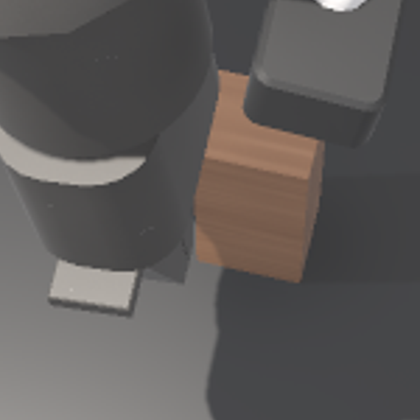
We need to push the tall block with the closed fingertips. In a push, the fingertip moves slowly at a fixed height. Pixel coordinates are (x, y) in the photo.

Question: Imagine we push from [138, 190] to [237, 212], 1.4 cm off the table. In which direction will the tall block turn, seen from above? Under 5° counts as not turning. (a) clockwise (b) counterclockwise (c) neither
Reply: c

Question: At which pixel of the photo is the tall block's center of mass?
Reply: [260, 181]

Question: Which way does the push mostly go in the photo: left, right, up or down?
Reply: right
